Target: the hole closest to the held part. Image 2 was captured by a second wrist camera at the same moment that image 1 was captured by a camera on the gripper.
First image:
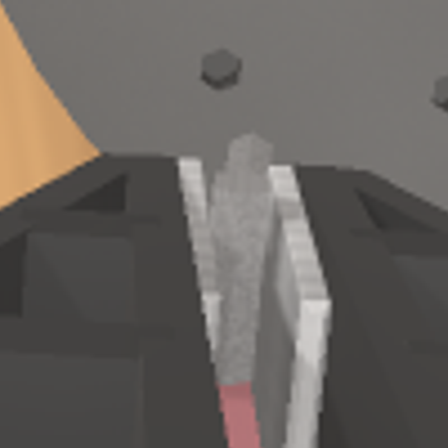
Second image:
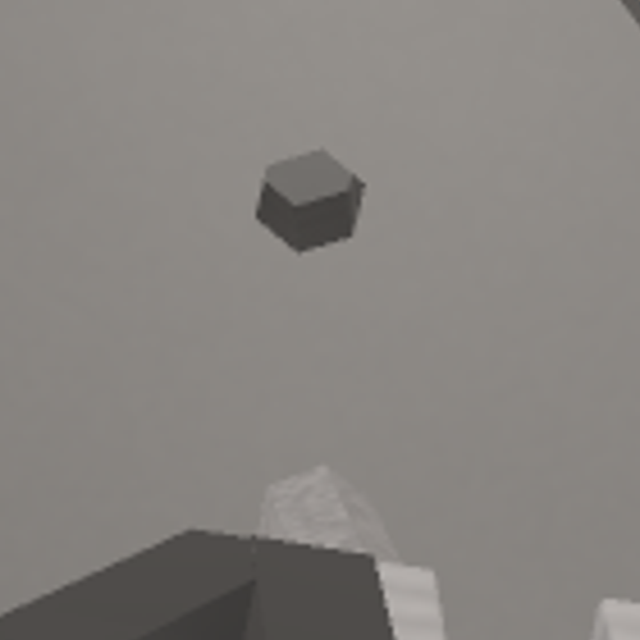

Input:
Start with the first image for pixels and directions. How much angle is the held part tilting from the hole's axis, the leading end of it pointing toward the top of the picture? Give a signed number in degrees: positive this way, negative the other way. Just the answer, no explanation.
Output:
6
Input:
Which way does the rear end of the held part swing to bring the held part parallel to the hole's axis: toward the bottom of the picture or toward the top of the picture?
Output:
up
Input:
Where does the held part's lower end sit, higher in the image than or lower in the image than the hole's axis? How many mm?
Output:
lower, 0.4 mm
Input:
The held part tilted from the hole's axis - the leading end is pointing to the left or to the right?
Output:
right
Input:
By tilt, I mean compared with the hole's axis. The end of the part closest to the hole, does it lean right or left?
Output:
It leans right.
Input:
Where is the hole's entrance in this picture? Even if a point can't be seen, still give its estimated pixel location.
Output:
(221, 69)
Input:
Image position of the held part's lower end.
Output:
(250, 153)
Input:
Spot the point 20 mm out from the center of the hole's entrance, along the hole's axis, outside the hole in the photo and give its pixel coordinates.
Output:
(235, 122)
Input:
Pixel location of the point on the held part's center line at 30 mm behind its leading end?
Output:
(228, 332)
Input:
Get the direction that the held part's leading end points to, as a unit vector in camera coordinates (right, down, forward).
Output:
[0.10, -0.22, 0.97]
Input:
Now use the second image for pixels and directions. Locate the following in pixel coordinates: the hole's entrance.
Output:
(310, 201)
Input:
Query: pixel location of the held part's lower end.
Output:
(312, 518)
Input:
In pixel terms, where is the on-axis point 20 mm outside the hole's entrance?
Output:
(323, 424)
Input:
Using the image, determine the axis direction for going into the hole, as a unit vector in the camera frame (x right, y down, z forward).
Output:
[-0.02, -0.32, 0.95]
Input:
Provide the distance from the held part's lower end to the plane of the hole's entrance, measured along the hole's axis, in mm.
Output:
28.1 mm
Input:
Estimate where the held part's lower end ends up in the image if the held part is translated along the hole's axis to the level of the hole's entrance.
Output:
(295, 189)
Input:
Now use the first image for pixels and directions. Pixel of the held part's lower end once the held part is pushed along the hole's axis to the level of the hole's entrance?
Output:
(227, 74)
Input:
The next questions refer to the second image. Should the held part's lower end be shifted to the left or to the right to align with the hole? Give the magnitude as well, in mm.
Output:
right, 0.6 mm
